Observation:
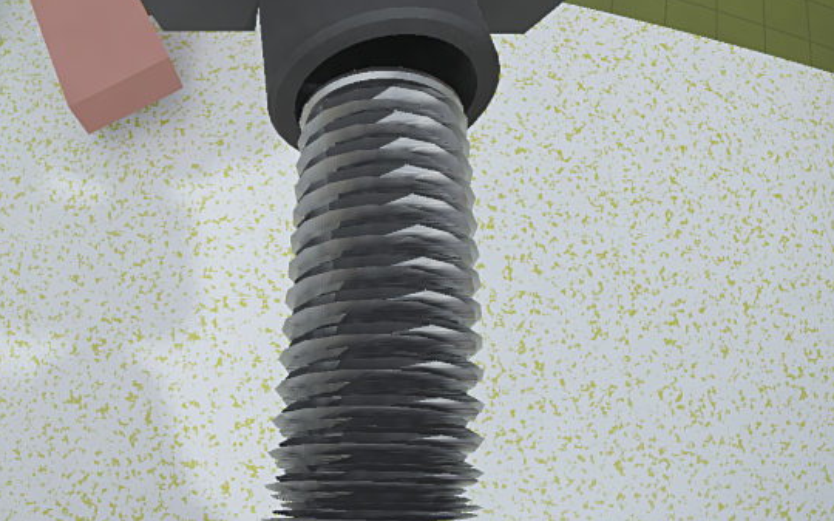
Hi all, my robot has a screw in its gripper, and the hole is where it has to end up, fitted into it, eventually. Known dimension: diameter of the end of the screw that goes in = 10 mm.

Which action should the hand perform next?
Swing the screw's rear end 9° right, pivoting on its tip. Then guide it straight in.
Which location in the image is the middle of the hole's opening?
[387, 101]
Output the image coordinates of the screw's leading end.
[382, 116]
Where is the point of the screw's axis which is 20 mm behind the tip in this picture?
[375, 468]
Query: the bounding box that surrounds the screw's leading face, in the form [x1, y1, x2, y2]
[302, 63, 462, 161]
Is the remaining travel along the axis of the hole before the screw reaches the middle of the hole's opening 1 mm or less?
Yes
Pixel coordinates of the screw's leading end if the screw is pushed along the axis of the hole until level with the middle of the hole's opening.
[380, 106]
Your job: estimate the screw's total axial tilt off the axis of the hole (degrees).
9°
